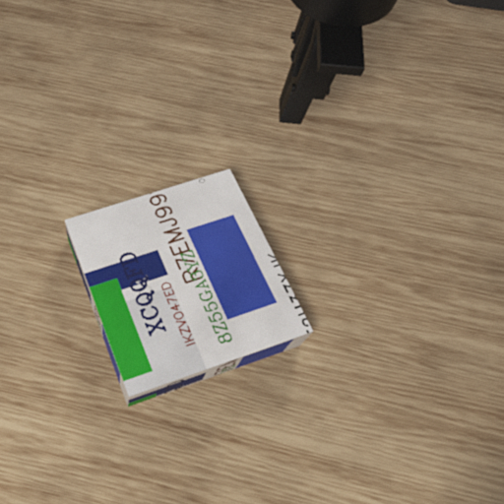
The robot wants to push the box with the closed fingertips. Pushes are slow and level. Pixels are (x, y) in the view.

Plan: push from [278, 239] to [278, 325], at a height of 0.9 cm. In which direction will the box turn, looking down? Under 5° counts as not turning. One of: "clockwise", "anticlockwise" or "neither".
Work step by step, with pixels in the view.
In the view, it goes mostly down.
The center of mass is at [181, 282]. Projected to the push's height, it's at [180, 286].
The push's line passes right of the center of mass.
Pushing down, right of the center of mass, turns it clockwise.
Answer: clockwise
